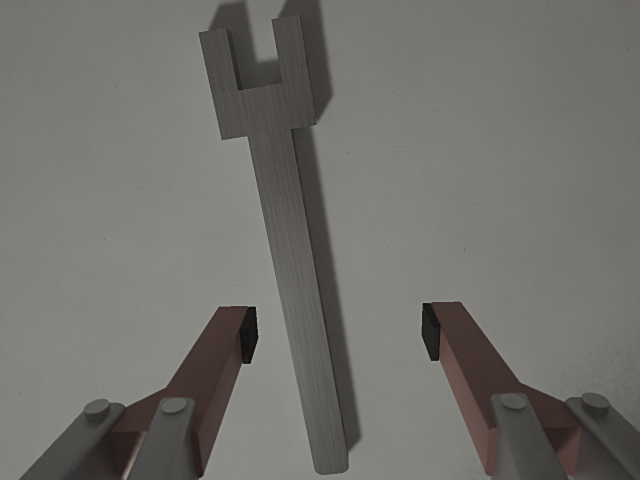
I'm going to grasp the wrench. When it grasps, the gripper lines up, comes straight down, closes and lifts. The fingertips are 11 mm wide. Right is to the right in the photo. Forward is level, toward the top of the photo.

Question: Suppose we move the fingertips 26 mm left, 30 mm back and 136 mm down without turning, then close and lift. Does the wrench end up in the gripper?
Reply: Yes

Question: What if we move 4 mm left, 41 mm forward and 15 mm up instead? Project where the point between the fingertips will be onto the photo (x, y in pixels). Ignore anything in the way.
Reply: [324, 195]

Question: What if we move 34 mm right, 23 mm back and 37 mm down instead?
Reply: [425, 331]

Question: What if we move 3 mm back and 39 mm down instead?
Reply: [337, 280]

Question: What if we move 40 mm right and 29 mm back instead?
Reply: [466, 406]
